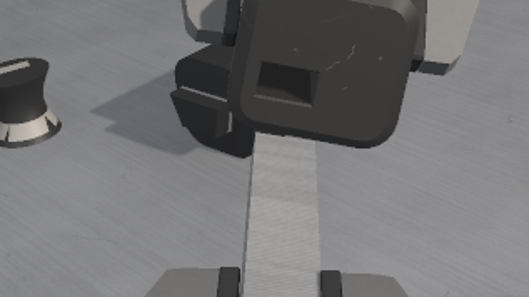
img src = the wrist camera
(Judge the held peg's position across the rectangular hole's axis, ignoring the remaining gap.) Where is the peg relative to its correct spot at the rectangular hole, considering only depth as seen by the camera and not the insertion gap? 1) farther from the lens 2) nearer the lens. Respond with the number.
1
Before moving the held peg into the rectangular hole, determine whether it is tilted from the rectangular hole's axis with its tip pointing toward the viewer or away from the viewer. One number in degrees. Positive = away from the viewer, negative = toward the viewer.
0
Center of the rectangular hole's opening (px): (286, 84)
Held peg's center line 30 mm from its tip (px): (280, 255)
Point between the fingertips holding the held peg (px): (279, 288)
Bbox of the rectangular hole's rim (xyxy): [255, 62, 317, 105]
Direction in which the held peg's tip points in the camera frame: [0.06, -0.27, 0.96]
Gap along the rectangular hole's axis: 16 mm
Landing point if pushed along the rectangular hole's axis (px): (283, 112)
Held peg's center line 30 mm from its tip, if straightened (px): (280, 255)
